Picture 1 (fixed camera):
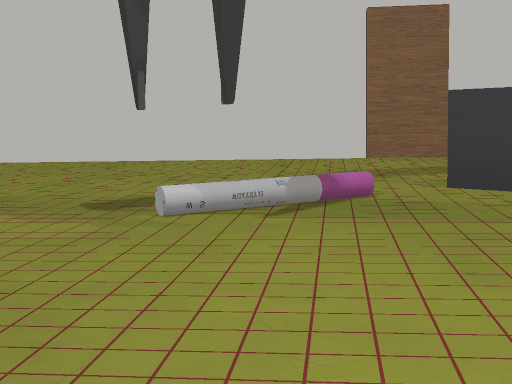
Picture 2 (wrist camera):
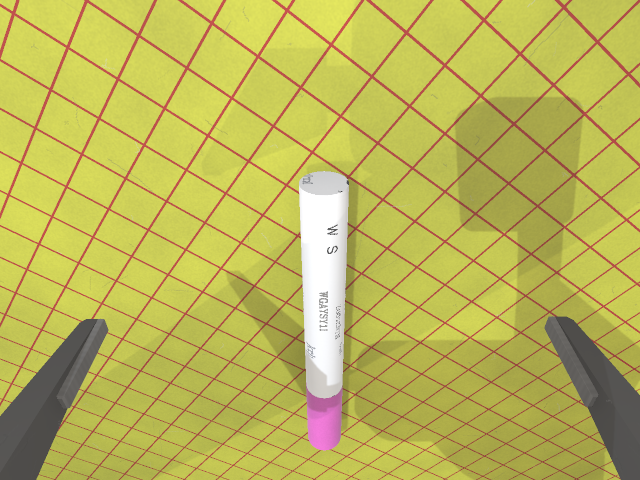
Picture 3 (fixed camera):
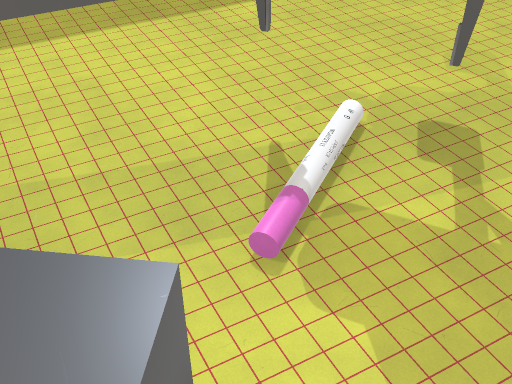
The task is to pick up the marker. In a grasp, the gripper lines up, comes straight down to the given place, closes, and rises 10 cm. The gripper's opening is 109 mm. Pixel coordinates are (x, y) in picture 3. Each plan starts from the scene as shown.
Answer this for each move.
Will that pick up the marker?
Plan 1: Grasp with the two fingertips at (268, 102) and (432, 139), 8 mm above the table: Yes.
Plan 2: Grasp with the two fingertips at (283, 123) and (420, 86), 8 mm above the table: No.
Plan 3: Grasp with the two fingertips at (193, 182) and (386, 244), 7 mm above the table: Yes.
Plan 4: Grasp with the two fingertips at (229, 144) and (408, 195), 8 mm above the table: Yes.
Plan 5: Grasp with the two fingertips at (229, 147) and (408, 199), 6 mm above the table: Yes.
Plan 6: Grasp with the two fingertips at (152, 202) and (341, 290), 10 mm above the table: No.
